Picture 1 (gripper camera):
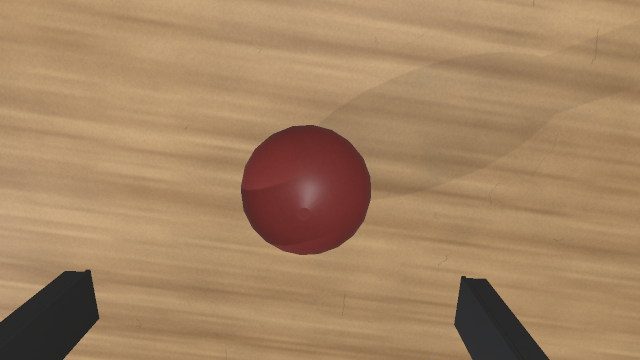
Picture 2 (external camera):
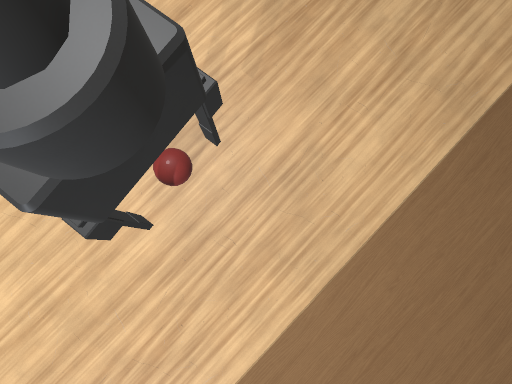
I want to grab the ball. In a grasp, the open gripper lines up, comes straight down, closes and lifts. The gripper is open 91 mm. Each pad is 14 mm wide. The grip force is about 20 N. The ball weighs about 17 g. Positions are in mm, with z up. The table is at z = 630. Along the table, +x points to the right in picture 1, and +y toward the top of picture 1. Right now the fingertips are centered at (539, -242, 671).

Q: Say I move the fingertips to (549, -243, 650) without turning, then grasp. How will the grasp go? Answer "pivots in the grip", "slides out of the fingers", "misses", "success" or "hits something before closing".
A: slides out of the fingers

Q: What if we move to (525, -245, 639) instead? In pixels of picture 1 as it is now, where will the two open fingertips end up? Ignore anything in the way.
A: (109, 245) and (379, 250)
